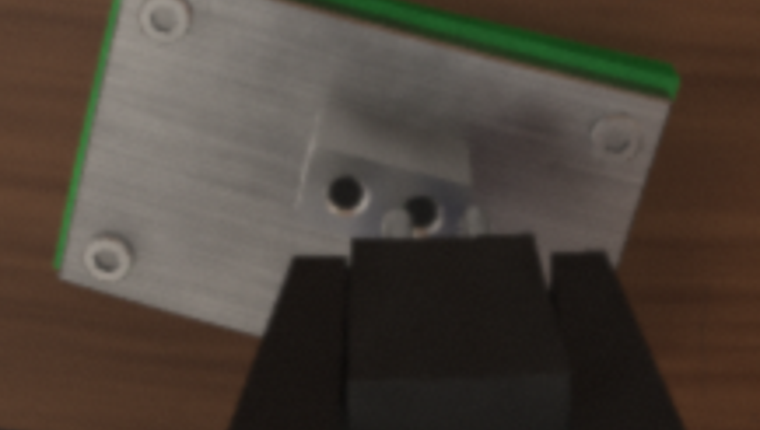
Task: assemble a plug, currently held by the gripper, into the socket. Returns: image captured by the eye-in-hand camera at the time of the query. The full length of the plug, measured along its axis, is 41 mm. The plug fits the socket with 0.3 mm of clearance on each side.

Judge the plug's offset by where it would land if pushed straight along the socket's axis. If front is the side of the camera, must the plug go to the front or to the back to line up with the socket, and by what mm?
To the front, 1 mm.
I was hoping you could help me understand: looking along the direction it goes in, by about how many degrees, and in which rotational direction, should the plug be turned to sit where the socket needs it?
17° clockwise
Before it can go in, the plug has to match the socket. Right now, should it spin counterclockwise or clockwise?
clockwise
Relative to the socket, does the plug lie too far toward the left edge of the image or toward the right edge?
It lies too far toward the right edge.
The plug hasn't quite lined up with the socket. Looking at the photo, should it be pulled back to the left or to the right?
It should be pulled back to the left.
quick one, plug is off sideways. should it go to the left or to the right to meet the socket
to the left
